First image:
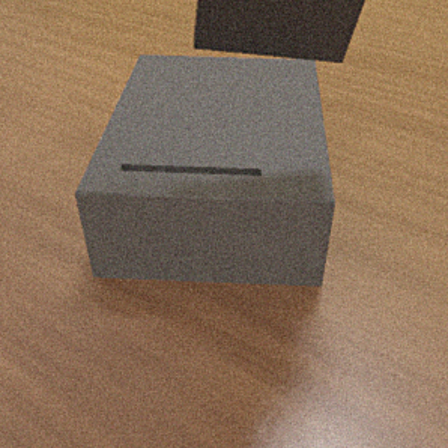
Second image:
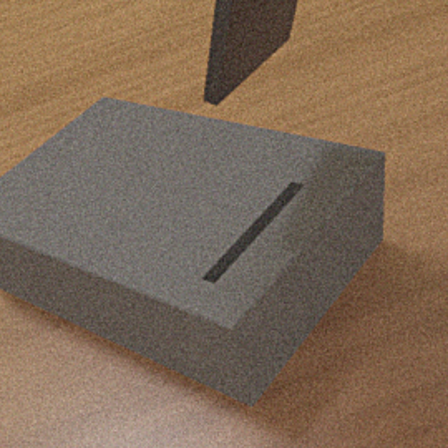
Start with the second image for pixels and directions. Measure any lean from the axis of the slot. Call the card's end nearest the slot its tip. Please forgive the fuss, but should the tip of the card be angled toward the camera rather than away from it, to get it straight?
Yes
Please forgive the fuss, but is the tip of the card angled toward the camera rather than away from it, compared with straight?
No
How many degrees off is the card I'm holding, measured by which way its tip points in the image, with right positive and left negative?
-18.9°
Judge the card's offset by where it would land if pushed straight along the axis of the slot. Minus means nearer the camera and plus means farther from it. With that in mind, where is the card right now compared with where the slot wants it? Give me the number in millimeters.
+14 mm
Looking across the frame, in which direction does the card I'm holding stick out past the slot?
To the right.
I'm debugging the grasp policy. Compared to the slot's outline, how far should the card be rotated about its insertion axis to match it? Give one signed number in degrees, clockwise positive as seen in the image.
8.7°
